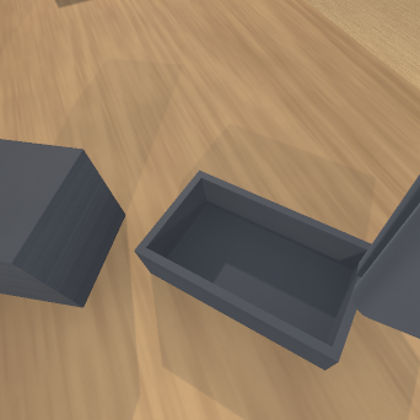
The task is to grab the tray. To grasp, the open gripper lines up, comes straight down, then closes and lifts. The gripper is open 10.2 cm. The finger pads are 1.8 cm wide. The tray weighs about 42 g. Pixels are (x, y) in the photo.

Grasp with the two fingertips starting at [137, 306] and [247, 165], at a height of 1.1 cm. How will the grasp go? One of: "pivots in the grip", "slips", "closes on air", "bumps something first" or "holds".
holds
